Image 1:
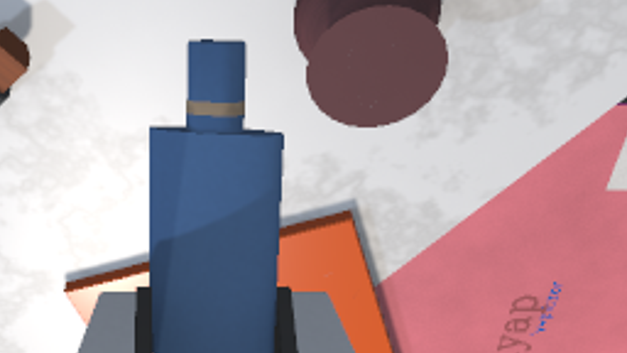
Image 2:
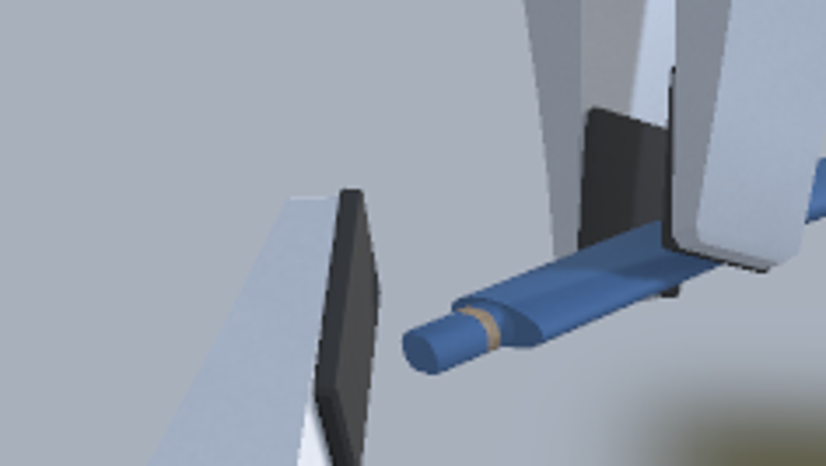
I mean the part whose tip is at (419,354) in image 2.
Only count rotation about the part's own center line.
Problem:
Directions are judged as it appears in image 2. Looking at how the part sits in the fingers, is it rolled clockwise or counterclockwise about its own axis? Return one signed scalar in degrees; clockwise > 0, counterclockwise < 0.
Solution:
19.7

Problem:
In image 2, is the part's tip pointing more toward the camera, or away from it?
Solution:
toward

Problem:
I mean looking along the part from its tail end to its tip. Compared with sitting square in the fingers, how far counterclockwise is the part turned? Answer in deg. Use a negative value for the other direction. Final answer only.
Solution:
19.7

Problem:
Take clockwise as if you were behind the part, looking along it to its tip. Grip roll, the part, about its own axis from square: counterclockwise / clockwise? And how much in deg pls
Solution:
counterclockwise, 19.7 deg
